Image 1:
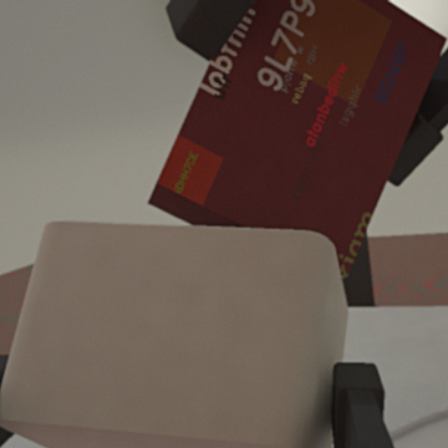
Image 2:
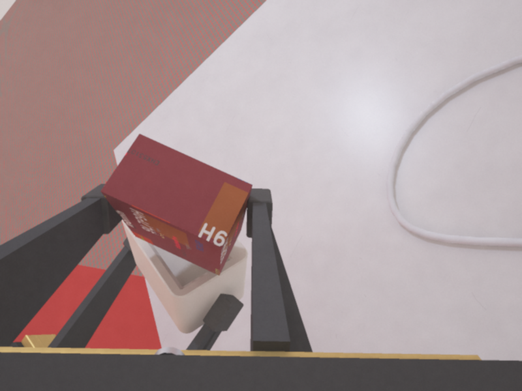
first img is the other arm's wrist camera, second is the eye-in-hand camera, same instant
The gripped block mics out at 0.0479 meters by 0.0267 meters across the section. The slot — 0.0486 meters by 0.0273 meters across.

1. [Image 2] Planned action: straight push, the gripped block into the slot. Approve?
Not yet. Tilt the gripped block's rear end 2° right and 21° away from the camera, pivoting on its leading end. Twist it 30° clockwise, as seen from its rear end. Shift the gripped block 4.7 mm left and 3.6 mm away from the camera. Then push it straight in.

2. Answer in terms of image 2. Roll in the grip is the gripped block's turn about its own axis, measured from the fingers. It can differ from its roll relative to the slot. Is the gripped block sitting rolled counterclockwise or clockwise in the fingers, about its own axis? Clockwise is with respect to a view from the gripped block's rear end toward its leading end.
Clockwise
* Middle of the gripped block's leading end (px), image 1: (243, 239)
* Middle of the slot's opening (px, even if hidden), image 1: (213, 267)
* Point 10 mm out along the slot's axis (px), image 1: (220, 230)
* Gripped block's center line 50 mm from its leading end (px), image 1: (322, 56)
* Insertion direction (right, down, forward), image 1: [-0.12, 0.94, -0.30]
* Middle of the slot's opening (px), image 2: (181, 239)
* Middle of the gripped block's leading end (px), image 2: (189, 233)
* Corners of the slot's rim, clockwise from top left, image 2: (137, 221), (180, 200), (227, 257), (182, 285)
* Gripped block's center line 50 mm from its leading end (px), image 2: (181, 200)
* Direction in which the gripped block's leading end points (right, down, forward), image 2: [-0.12, 0.36, 0.93]
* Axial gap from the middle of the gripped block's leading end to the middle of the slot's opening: 9.4 mm
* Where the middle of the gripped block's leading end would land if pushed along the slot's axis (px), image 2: (190, 243)
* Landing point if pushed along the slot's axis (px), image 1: (237, 274)

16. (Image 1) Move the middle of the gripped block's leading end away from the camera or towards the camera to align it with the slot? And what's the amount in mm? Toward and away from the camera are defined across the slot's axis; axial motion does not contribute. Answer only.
Towards, 0.9 mm

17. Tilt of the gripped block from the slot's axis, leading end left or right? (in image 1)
Left
